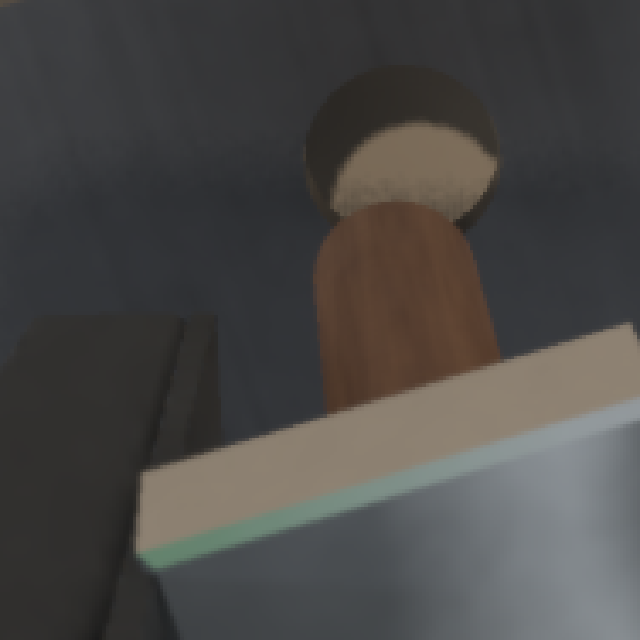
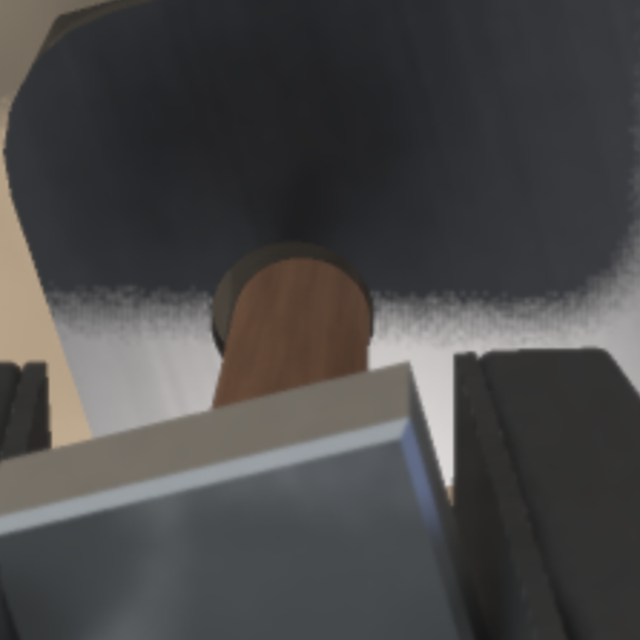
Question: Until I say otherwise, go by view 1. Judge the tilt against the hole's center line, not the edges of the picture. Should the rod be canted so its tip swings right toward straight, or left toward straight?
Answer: Right
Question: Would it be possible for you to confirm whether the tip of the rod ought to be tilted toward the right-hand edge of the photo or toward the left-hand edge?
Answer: It ought to be tilted toward the right-hand edge.
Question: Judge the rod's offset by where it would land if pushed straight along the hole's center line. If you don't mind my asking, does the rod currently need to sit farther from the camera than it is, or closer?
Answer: closer
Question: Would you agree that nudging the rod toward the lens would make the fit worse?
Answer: No
